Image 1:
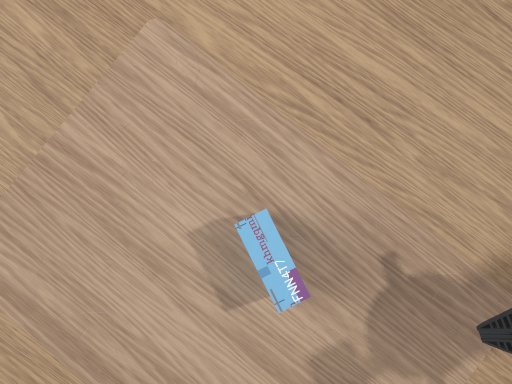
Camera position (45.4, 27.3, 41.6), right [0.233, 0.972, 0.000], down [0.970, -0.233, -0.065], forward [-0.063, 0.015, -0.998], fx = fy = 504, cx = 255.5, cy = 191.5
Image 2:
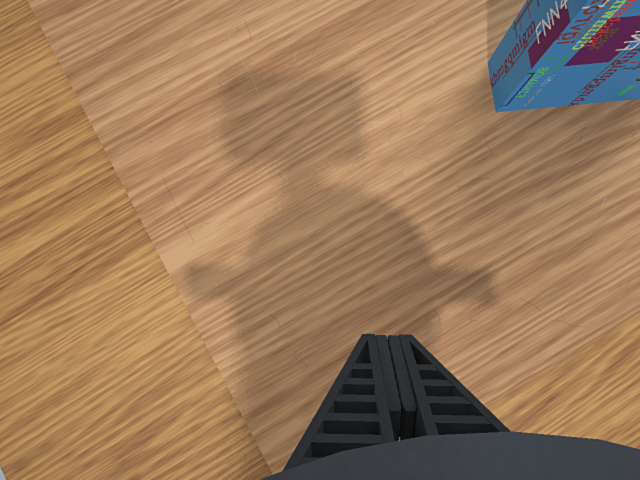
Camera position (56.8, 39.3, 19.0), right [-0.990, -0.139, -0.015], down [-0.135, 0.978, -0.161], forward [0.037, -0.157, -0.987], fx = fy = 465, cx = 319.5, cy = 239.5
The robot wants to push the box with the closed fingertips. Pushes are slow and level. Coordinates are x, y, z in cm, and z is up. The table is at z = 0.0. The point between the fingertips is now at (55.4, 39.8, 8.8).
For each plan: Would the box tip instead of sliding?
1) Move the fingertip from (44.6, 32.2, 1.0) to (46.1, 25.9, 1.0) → No.
